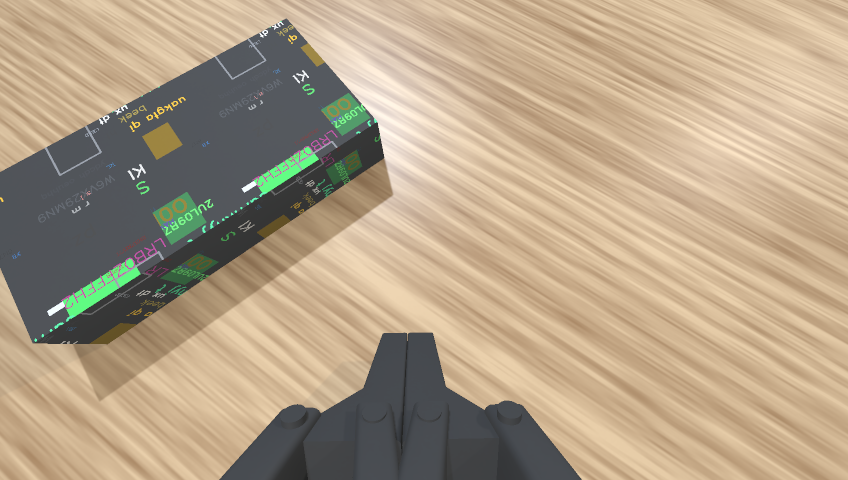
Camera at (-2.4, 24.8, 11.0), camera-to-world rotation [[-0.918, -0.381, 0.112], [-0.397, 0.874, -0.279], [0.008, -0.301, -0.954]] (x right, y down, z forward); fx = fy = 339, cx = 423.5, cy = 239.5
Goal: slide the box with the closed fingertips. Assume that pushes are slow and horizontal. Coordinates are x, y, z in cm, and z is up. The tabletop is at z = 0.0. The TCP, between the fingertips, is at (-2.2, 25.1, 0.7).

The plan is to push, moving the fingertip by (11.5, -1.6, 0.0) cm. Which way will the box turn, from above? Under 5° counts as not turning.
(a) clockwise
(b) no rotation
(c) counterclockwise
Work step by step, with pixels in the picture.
The push goes from (408, 356) to (118, 168).
In the picture, it goes mostly left.
The center of mass is at (202, 171). Projected to the push's height, it's at (209, 177).
The push's line passes below the center of mass.
Pushing left, below the center of mass, turns it clockwise.
Answer: a

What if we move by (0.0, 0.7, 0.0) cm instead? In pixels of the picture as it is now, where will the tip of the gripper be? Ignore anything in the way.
(398, 381)

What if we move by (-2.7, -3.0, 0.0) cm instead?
(530, 297)

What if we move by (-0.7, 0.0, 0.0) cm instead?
(431, 367)

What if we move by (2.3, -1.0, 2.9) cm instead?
(325, 273)

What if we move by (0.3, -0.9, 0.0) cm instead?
(410, 324)
